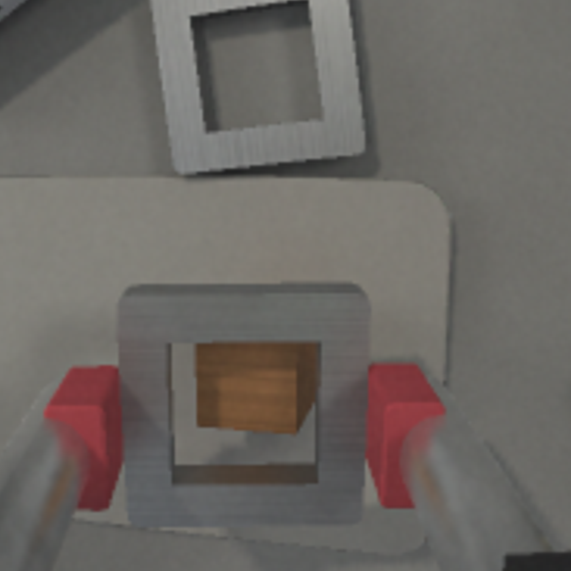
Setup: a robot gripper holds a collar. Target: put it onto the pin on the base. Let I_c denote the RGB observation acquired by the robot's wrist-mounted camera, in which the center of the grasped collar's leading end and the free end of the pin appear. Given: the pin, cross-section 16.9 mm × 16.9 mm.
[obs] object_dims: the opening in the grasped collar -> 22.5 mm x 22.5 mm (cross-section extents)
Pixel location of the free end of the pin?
[245, 381]
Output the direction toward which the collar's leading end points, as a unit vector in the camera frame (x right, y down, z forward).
[0.00, -0.32, 0.95]
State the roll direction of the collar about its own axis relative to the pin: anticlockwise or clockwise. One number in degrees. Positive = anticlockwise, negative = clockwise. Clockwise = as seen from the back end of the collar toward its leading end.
0
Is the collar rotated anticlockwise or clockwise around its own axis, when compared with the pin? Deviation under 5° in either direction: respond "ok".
ok
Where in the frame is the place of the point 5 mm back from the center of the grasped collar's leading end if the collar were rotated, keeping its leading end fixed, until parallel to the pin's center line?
[236, 408]
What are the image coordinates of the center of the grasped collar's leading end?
[244, 397]
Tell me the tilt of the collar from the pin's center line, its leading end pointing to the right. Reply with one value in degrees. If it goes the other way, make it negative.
-15
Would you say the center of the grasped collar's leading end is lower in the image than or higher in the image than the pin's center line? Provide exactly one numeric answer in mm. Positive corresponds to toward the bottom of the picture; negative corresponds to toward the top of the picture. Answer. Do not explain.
1.0
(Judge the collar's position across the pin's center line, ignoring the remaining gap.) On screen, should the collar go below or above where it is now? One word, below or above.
above
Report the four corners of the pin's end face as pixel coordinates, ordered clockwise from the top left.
[194, 328], [297, 334], [296, 434], [197, 426]
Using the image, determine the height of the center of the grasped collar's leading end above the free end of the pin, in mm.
4.8 mm
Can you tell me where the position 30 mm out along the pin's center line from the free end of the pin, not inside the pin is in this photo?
[189, 450]
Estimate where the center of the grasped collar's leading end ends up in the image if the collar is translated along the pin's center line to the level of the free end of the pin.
[251, 388]
